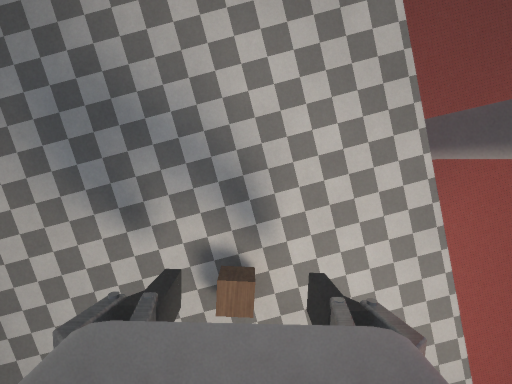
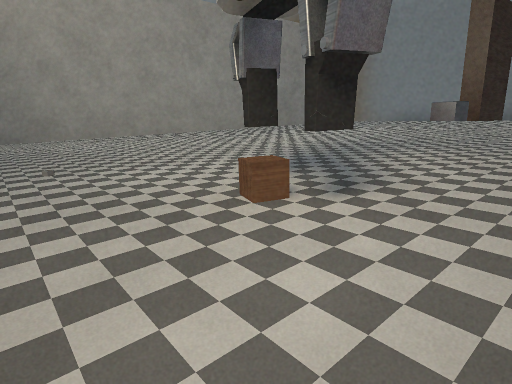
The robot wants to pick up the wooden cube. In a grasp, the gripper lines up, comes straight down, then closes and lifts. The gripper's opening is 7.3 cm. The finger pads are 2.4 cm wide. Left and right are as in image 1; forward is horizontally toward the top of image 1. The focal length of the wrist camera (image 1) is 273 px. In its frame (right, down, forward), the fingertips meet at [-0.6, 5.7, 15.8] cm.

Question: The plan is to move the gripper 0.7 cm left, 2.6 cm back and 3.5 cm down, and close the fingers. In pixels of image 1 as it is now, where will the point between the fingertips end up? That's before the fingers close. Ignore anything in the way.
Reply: [235, 302]

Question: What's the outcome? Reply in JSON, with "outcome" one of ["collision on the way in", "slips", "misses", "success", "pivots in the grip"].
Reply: {"outcome": "success"}
